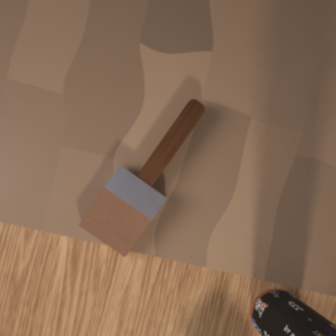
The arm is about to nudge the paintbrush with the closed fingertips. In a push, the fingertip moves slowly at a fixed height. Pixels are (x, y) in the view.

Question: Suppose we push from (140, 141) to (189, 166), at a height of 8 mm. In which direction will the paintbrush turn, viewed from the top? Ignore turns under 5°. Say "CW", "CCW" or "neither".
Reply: CW
